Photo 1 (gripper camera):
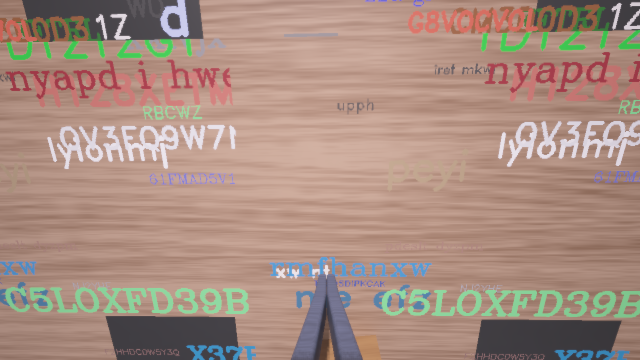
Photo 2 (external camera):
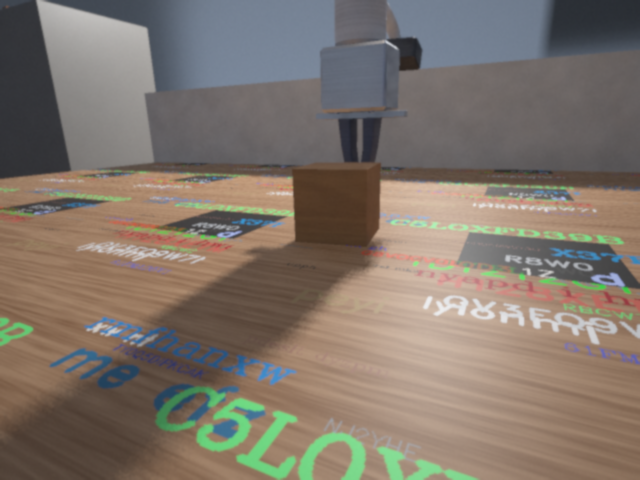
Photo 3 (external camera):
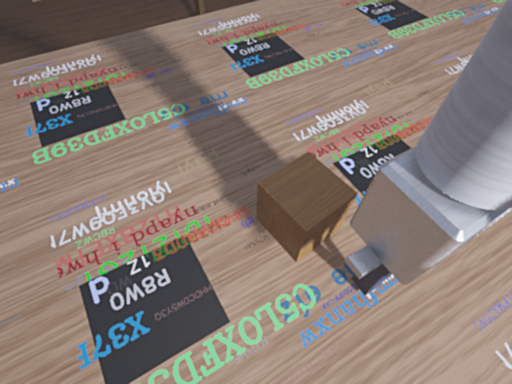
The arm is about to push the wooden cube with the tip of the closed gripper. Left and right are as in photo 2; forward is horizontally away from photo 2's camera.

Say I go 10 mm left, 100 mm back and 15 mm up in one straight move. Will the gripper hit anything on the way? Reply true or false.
true
